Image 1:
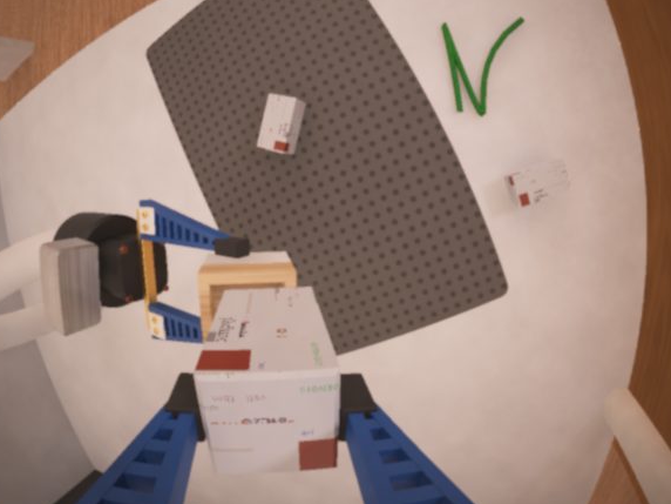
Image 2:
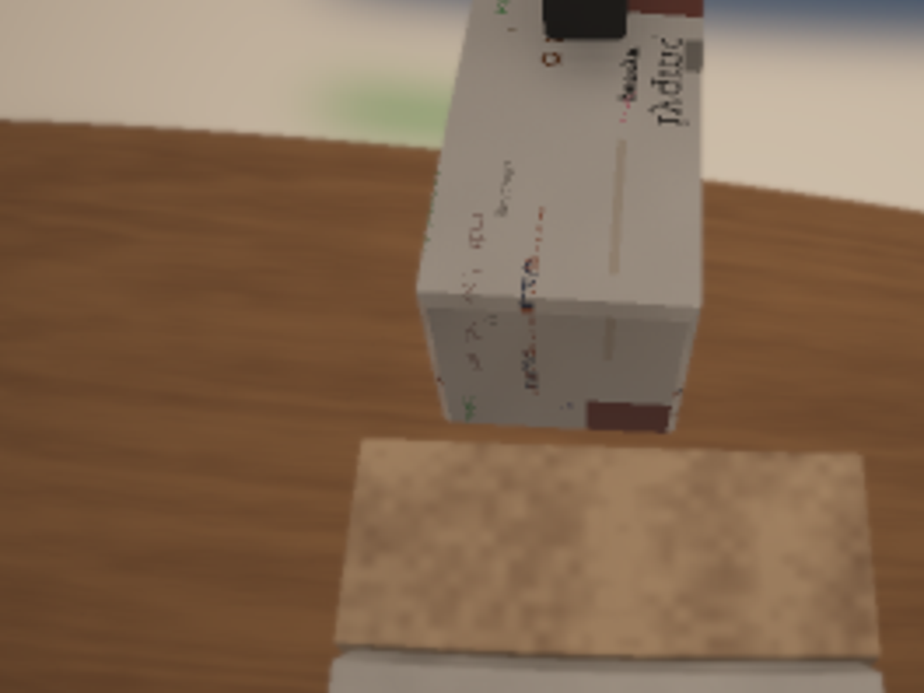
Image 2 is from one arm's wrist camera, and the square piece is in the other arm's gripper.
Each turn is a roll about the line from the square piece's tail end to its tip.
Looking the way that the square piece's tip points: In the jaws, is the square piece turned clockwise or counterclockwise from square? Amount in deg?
counterclockwise, 3°
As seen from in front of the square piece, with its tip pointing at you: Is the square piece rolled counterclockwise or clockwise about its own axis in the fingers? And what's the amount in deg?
clockwise, 3°
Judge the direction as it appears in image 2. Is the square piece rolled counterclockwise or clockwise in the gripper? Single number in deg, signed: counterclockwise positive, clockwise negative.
-3
